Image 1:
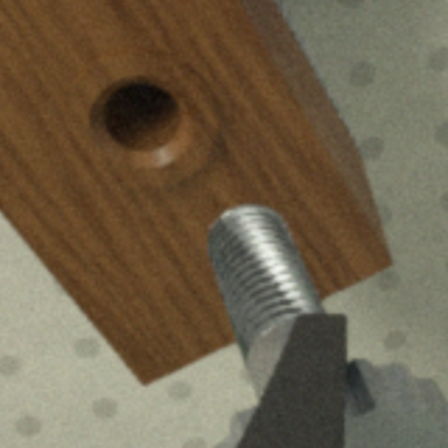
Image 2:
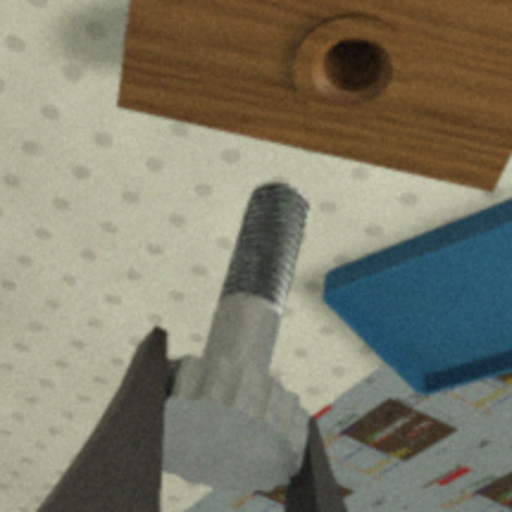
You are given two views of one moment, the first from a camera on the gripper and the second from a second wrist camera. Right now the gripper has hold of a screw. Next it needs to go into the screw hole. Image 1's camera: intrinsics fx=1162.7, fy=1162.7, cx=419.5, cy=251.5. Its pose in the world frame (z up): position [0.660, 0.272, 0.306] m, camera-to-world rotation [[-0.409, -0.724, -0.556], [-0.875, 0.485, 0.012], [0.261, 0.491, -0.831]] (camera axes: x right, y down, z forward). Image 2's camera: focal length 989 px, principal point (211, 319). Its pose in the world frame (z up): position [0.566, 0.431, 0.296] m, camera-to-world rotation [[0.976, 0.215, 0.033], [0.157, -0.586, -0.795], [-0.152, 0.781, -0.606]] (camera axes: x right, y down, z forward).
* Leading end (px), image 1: (246, 238)
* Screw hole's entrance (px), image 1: (142, 123)
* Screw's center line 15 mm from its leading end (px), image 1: (270, 298)
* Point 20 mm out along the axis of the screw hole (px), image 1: (139, 183)
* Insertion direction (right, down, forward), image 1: [-0.18, -0.53, 0.83]
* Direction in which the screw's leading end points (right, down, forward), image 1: [-0.32, -0.53, 0.78]
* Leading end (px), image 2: (279, 202)
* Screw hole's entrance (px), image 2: (352, 71)
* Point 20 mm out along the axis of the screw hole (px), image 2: (348, 128)
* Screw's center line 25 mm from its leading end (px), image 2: (252, 302)
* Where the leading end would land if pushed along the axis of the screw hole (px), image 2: (293, 106)
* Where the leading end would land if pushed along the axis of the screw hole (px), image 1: (236, 137)
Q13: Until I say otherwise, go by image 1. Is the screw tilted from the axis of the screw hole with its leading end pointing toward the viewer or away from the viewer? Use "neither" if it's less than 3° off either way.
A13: neither
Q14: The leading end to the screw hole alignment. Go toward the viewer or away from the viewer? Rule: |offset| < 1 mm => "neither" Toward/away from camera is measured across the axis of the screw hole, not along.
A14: Toward
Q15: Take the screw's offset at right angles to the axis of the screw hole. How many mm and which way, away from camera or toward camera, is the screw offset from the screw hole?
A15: 2.8 mm away from the camera.
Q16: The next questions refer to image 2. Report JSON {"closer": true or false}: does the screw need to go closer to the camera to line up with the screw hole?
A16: {"closer": true}
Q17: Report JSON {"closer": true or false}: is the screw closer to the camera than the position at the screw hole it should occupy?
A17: {"closer": false}
